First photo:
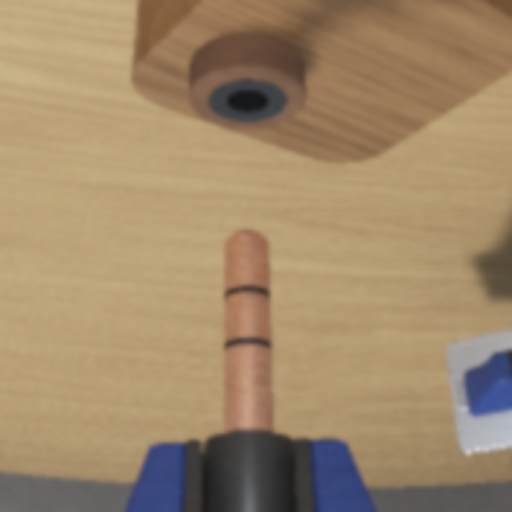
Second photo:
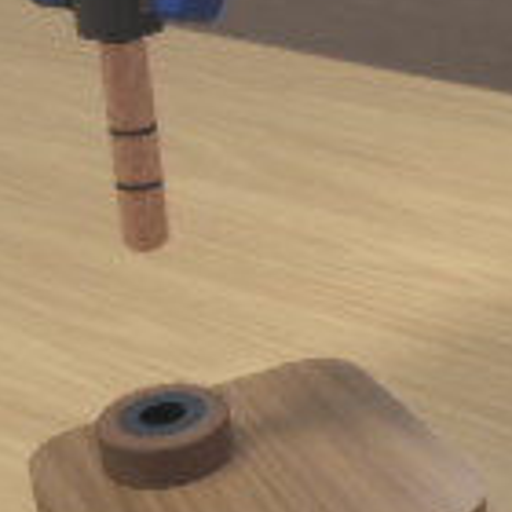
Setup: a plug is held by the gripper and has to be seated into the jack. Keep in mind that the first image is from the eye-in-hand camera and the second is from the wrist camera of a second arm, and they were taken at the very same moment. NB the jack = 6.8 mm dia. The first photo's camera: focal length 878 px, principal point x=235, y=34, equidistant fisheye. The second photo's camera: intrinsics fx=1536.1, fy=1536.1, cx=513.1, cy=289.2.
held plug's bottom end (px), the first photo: x=246, y=237
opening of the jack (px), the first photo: x=247, y=101
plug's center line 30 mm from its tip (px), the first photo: x=248, y=441
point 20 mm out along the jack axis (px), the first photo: x=248, y=214
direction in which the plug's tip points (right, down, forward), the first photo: [0.00, -0.76, 0.64]
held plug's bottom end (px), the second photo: x=147, y=245
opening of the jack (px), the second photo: x=162, y=414
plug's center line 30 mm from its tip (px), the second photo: x=121, y=30
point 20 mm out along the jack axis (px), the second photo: x=141, y=288
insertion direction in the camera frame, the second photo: [0.04, 0.90, 0.44]
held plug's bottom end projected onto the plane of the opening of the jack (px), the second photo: x=172, y=403
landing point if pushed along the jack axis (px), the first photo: x=245, y=91

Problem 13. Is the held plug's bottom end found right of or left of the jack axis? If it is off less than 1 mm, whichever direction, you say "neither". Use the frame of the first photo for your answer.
neither

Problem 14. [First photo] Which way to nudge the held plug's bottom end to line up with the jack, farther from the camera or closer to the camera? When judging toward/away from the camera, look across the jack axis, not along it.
farther

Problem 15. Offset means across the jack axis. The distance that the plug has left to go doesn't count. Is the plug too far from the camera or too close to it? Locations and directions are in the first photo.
Too close to the camera, by 3.0 mm.

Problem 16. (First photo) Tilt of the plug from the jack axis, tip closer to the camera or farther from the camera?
farther

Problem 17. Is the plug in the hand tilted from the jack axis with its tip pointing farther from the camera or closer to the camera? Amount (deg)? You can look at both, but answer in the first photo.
farther, 3°

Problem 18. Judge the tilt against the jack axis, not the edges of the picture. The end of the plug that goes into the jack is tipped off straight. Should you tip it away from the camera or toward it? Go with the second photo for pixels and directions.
away

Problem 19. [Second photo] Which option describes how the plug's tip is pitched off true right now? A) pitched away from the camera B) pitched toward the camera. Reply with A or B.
B
